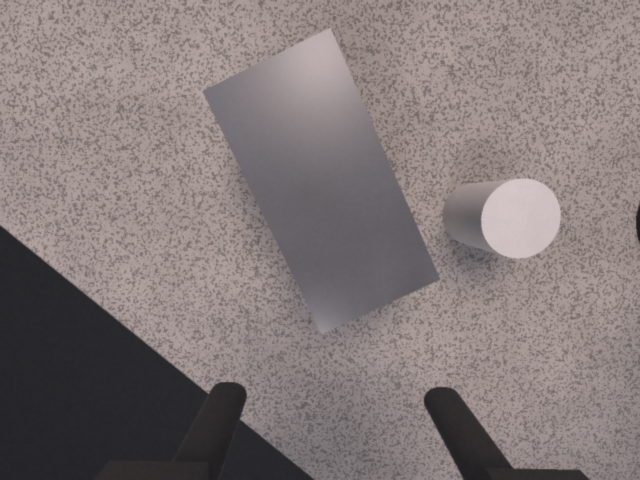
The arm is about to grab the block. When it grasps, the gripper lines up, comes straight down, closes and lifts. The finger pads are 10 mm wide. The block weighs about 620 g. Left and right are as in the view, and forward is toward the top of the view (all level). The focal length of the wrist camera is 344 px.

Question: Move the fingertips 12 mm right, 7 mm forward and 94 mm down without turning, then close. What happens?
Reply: It slips out as the fingers close.

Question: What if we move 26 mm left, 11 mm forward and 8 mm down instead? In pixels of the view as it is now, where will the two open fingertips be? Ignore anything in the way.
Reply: [183, 356] and [349, 360]
